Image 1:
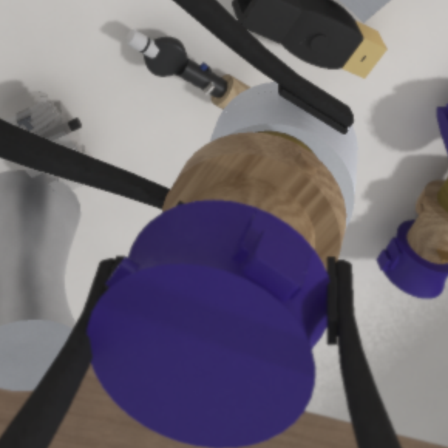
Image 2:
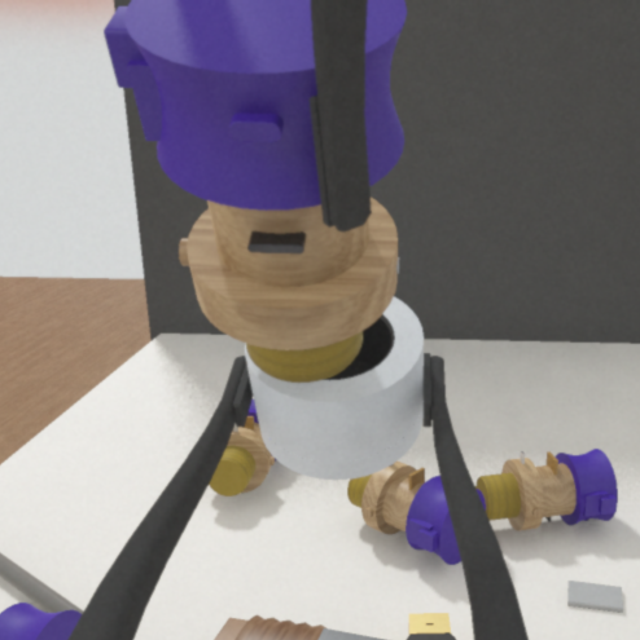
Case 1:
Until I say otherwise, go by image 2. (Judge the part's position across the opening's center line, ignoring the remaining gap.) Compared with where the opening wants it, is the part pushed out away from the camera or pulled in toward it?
Pulled in
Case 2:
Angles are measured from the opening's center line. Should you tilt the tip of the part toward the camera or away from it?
toward
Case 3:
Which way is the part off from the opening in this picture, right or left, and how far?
Left, 6.8 mm
